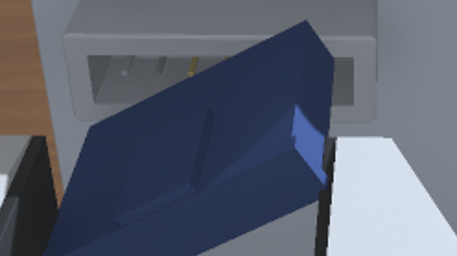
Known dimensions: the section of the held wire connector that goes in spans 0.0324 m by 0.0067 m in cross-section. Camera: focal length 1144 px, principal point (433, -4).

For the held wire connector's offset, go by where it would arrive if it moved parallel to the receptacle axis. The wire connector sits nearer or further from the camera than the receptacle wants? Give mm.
Further, 1 mm.
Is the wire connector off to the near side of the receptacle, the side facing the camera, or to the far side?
far
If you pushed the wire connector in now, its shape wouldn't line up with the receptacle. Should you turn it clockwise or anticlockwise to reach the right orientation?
Turn it clockwise.
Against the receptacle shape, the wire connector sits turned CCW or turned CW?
CCW
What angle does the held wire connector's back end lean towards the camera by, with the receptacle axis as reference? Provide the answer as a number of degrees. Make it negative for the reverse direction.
0
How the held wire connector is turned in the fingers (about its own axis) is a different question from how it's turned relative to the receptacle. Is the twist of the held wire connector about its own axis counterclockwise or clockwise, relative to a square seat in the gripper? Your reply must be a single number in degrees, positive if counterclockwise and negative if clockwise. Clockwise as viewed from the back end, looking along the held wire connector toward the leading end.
30
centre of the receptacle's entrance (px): (222, 80)
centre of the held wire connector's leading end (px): (210, 92)
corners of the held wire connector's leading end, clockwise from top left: (90, 125), (306, 18), (335, 58), (121, 160)
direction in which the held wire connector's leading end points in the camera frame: [-0.03, -0.51, 0.86]
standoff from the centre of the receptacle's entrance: 1 mm
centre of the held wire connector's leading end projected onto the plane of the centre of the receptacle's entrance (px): (212, 85)
